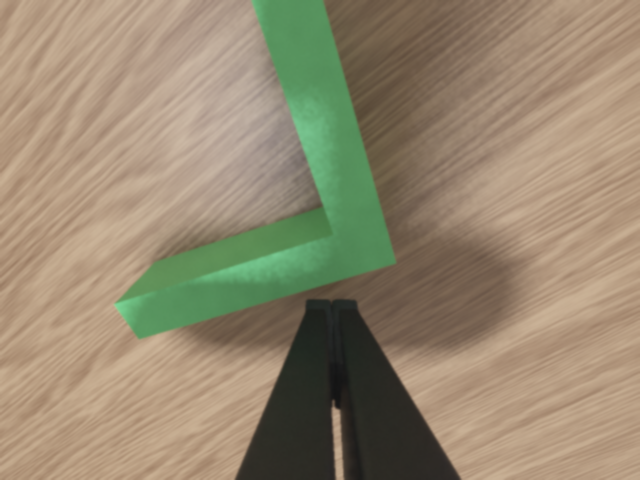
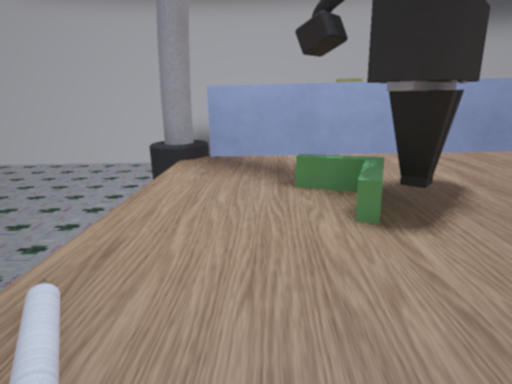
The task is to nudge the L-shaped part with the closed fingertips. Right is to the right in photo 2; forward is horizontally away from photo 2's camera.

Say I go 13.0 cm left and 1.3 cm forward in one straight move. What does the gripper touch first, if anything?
The L-shaped part
